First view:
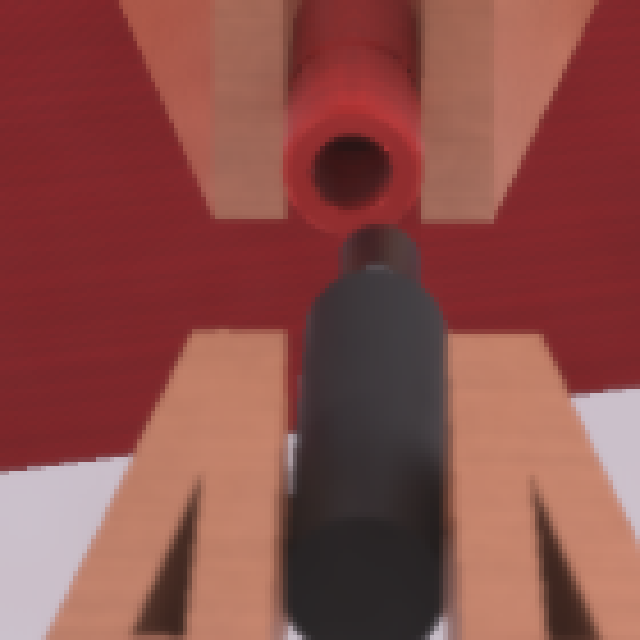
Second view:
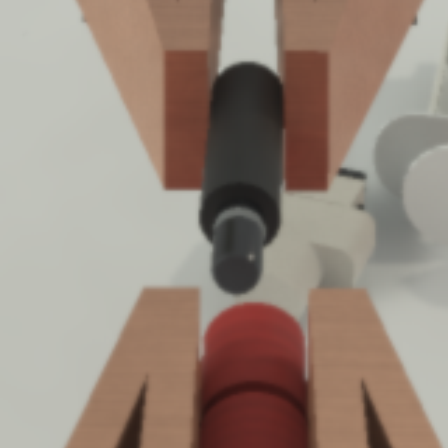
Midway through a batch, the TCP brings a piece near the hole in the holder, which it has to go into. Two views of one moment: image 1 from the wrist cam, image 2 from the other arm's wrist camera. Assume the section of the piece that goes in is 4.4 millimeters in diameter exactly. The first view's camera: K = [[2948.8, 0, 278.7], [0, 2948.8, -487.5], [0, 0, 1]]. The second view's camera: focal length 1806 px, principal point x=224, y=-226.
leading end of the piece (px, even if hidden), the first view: x=379, y=255
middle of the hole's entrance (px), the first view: x=352, y=173
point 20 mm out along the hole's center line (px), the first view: x=350, y=333
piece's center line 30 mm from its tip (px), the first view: x=364, y=570
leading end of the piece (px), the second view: x=236, y=275
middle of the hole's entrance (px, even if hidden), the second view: x=254, y=341
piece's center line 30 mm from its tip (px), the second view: x=247, y=101
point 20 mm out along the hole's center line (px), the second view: x=254, y=198
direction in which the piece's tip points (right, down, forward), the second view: [-0.04, 0.31, -0.95]
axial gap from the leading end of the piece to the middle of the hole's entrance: 9.5 mm
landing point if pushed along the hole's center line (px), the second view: x=234, y=348
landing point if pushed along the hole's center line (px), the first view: x=379, y=184
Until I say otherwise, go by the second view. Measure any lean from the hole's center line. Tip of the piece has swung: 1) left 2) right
1
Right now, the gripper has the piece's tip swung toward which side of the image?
Left
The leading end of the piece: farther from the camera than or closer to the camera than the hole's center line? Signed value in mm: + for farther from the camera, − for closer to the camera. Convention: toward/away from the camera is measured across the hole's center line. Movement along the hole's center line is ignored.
0.6
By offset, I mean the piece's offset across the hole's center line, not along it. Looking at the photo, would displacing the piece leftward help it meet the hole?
No
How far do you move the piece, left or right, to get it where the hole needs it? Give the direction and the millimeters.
1.5 mm right
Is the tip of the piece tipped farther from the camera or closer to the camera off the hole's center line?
closer
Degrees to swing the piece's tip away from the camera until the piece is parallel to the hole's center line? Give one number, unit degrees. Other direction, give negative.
2
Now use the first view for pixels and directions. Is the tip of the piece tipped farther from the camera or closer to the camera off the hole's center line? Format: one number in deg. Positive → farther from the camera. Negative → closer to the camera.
-2
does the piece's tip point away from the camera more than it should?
no
